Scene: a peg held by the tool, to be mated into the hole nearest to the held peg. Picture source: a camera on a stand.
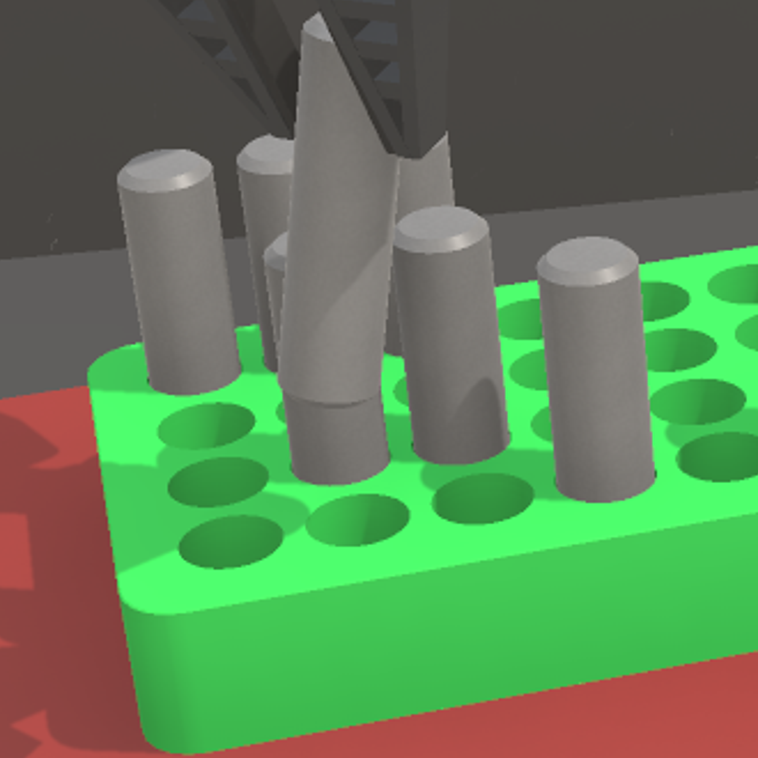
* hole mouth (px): (358, 519)
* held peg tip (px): (328, 392)
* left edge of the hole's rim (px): (305, 526)
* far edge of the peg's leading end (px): (325, 377)
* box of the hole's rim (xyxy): [305, 493, 410, 546]
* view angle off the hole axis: 60°
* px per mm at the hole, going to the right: 6.3
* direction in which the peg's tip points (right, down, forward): [-0.12, 0.93, 0.36]
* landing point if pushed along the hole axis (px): (345, 523)

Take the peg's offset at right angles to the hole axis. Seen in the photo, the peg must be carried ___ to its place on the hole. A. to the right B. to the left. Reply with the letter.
A

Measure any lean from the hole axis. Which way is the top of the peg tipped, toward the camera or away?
away

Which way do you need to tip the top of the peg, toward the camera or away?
toward

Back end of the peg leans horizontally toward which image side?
Right
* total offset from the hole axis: 2.2 mm
